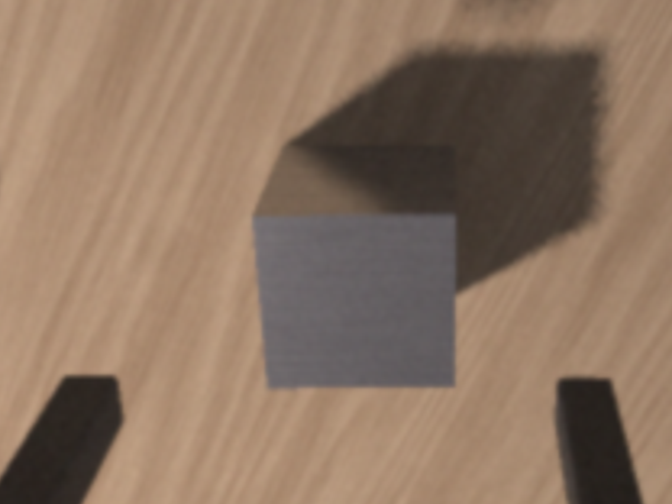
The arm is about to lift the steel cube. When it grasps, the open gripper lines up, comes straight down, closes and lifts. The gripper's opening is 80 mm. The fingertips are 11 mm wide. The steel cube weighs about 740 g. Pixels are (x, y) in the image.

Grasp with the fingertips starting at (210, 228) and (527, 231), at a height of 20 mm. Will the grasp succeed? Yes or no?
Yes
